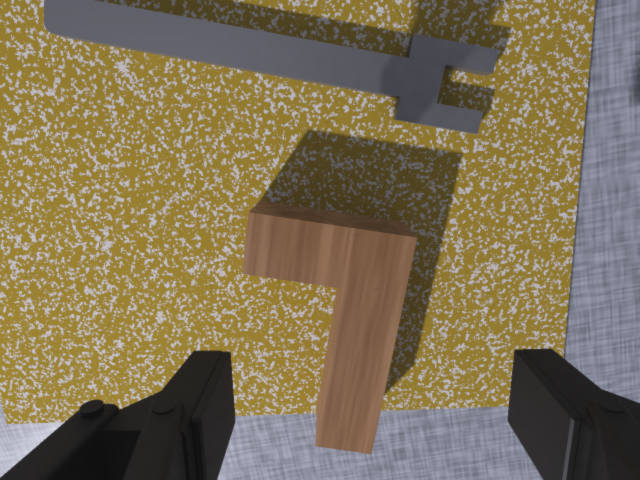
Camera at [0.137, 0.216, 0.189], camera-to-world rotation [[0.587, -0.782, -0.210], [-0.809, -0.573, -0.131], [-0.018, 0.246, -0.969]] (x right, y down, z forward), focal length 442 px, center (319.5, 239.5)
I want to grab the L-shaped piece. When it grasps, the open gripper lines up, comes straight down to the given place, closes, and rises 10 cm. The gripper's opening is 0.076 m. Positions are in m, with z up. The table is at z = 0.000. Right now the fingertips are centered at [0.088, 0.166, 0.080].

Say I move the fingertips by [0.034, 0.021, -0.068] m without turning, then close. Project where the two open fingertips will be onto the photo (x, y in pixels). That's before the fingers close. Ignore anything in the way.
[271, 204] and [460, 202]

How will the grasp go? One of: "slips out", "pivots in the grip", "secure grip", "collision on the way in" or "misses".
collision on the way in

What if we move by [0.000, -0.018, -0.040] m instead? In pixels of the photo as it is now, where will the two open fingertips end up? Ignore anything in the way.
[297, 350] and [504, 349]

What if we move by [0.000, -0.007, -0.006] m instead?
[258, 388] and [520, 387]
